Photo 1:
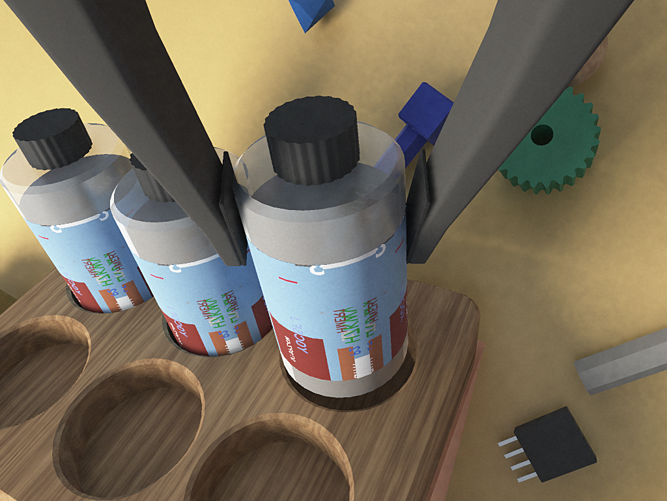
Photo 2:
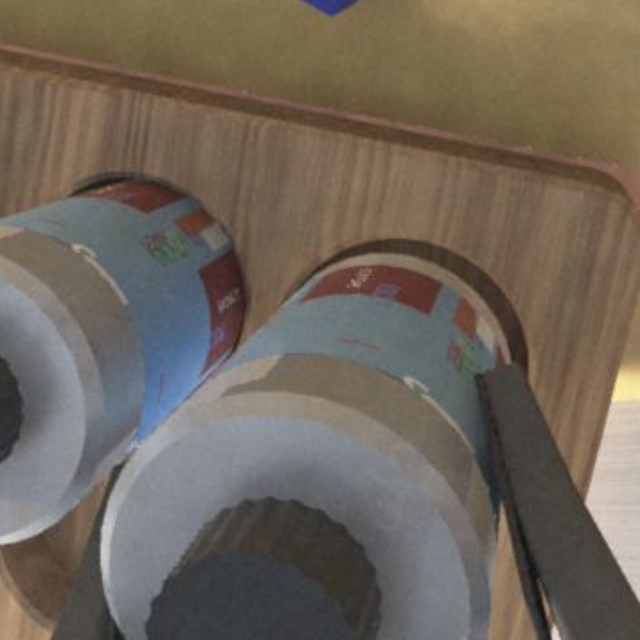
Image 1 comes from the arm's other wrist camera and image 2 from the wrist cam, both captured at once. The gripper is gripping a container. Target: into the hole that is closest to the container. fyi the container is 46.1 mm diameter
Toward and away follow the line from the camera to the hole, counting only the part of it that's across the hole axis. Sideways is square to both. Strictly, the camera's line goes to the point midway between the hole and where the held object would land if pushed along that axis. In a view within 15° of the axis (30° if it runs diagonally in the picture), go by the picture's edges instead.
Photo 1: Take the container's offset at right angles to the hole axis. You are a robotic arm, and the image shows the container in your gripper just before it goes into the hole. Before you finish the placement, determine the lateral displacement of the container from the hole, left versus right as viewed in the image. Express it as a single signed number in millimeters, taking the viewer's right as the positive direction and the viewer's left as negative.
-1 mm
